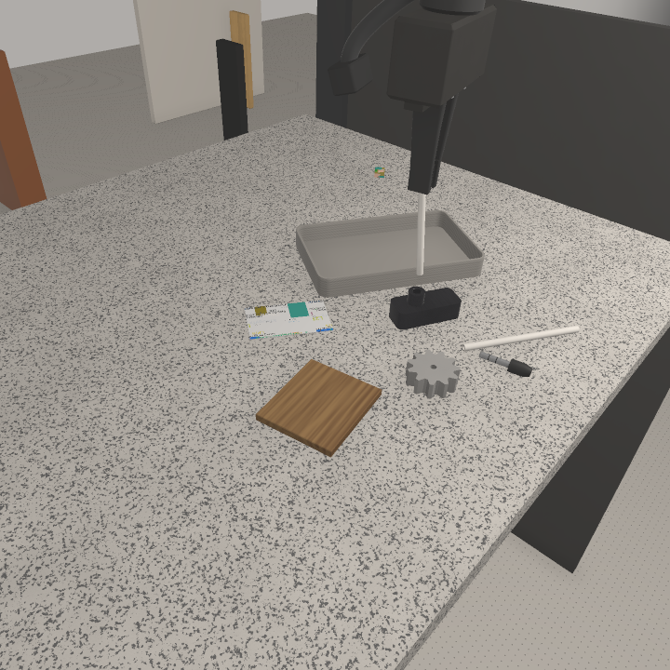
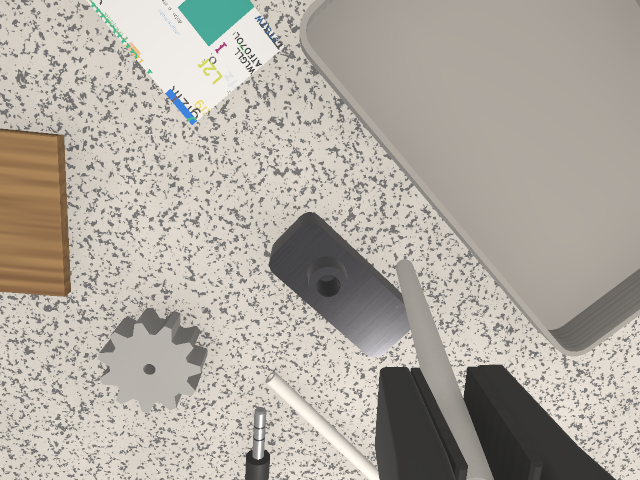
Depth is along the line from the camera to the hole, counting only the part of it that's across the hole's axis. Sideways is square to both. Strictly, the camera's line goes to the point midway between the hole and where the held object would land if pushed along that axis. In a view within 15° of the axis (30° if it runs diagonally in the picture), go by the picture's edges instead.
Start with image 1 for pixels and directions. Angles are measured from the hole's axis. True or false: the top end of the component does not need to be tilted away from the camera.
False
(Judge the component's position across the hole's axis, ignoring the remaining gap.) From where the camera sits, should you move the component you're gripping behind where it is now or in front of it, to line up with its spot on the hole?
In front
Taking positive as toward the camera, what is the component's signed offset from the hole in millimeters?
-33.2 mm
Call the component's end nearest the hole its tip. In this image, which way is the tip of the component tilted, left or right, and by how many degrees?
Right, 5 degrees
